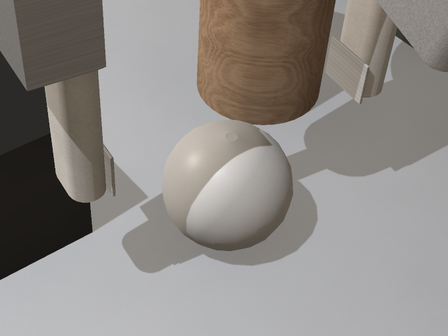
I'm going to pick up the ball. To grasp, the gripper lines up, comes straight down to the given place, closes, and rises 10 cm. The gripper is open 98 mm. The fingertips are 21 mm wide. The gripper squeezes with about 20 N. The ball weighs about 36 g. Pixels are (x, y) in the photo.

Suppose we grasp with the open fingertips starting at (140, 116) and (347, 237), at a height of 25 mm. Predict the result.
It's held firmly, and lifts cleanly.
